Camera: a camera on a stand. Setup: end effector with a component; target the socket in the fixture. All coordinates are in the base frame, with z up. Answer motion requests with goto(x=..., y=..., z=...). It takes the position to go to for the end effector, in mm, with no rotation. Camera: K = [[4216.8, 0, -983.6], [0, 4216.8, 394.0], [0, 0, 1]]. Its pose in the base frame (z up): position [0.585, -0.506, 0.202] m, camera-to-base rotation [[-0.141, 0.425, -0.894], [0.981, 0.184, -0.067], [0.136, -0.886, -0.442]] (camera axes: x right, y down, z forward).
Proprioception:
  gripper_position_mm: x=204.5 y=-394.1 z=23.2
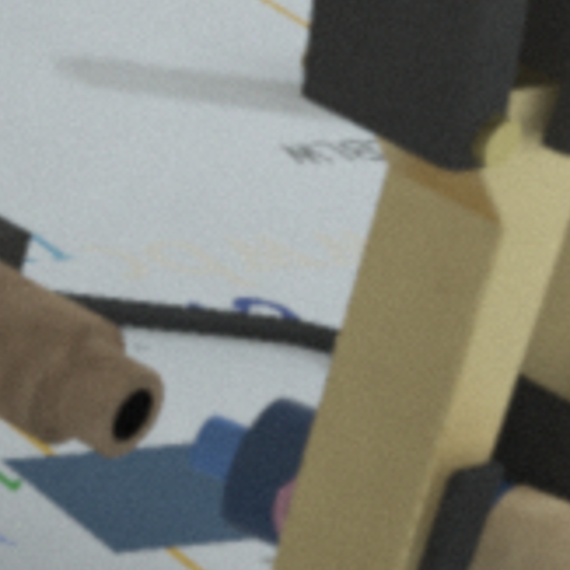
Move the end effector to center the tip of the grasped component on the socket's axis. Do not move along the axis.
goto(x=206.9, y=-396.6, z=23.5)
